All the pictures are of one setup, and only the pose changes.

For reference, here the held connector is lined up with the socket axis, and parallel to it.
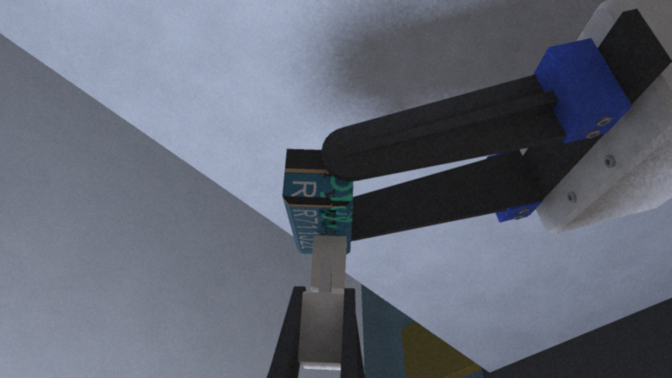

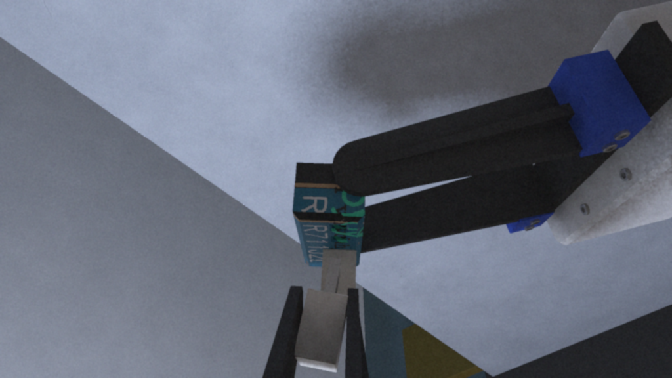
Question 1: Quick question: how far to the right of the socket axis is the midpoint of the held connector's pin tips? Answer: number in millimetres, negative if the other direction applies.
-1
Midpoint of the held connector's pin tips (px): [336, 264]
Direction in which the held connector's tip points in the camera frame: [0.19, -0.89, 0.42]
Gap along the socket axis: 11 mm

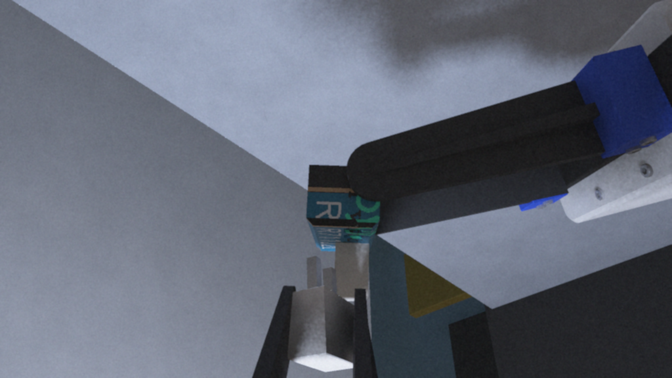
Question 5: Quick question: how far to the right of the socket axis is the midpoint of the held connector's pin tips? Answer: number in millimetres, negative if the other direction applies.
-11
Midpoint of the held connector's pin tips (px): [321, 264]
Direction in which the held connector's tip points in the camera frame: [-0.05, -0.86, 0.50]
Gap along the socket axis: 11 mm

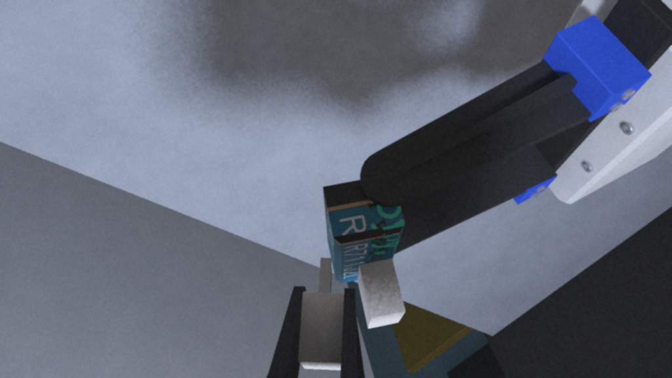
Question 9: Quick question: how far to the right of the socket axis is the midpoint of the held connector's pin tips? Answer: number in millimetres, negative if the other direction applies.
-19
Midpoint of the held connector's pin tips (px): [326, 264]
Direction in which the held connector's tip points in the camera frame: [0.04, -0.91, 0.41]
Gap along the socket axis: 2 mm

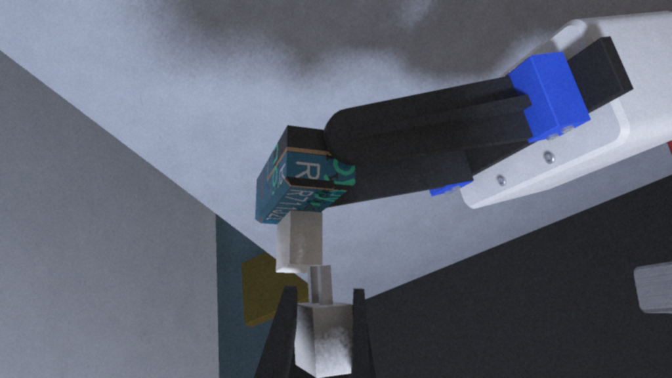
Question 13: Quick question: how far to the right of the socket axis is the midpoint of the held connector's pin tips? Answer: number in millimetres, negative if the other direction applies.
0
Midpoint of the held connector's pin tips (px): [318, 265]
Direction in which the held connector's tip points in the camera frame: [-0.06, -0.99, 0.16]
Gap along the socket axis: 24 mm

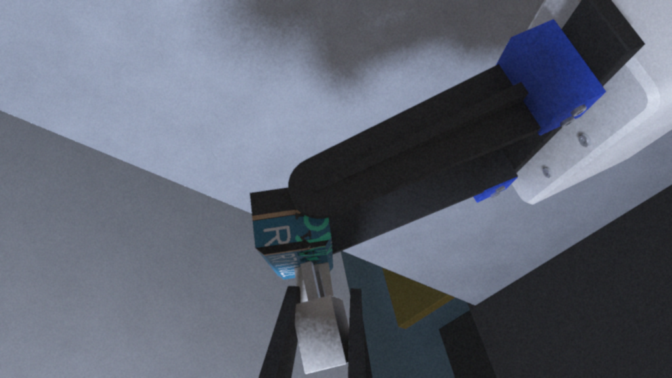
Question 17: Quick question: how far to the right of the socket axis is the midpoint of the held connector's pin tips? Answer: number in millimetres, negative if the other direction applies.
0
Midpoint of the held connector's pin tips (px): [310, 265]
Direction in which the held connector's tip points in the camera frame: [-0.23, -0.93, 0.29]
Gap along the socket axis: 3 mm

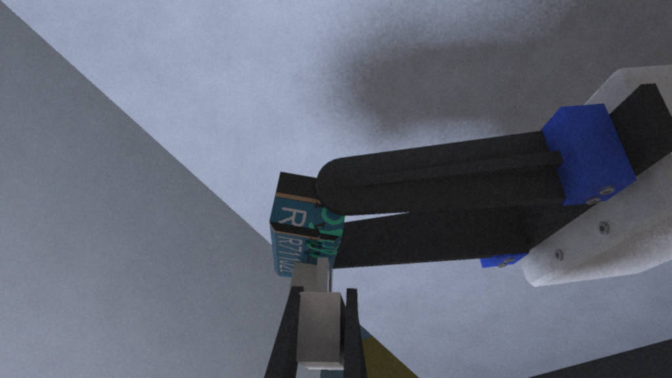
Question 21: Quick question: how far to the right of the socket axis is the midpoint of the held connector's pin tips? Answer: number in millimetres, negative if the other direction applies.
5
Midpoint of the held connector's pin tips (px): [325, 264]
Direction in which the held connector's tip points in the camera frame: [0.02, -0.91, 0.42]
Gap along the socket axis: 4 mm

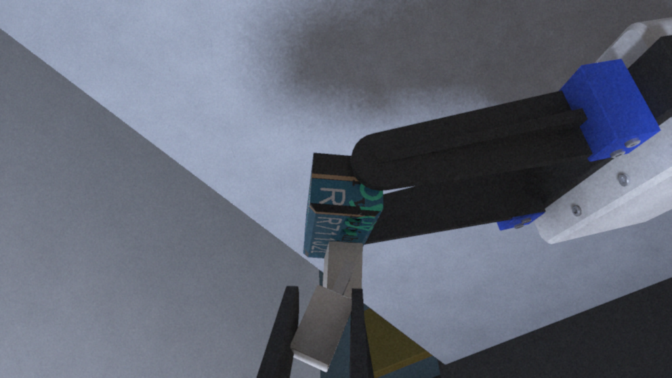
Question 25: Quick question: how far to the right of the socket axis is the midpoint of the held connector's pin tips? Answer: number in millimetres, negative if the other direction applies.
-1
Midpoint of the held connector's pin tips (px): [349, 267]
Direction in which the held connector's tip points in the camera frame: [0.39, -0.83, 0.40]
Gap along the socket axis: 13 mm
